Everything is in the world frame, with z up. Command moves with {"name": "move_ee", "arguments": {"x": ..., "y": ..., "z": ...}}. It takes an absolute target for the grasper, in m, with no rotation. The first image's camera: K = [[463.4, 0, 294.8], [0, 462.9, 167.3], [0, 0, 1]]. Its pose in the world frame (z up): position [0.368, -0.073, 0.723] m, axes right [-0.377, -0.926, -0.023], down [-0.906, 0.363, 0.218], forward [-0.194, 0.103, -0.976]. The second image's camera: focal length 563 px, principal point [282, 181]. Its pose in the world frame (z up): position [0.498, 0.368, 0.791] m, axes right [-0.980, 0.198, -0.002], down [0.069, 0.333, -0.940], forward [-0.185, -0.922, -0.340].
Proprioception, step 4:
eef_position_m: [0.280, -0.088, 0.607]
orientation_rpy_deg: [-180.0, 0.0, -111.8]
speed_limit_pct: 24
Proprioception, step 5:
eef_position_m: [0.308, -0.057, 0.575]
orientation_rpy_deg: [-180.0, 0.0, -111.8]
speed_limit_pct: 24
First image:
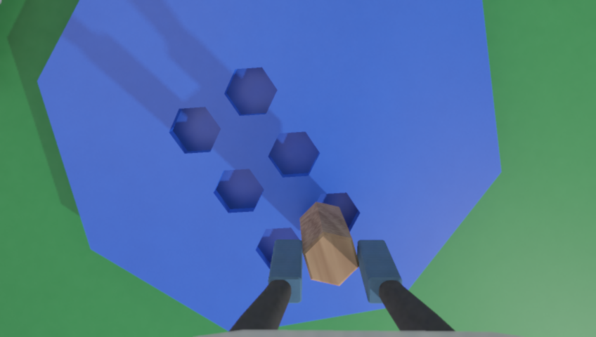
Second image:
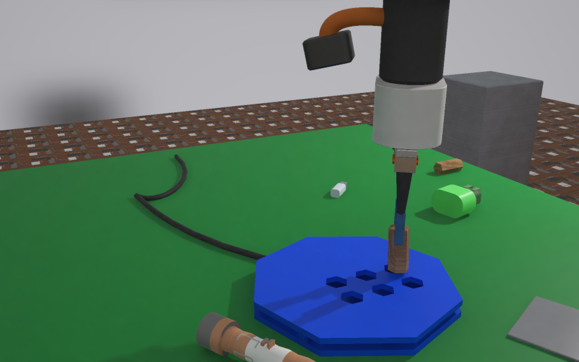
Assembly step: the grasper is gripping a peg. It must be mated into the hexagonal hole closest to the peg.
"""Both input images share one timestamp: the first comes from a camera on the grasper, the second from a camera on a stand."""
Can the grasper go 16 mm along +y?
{"name": "move_ee", "arguments": {"x": 0.308, "y": -0.041, "z": 0.575}}
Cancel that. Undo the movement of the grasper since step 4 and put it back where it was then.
{"name": "move_ee", "arguments": {"x": 0.280, "y": -0.088, "z": 0.607}}
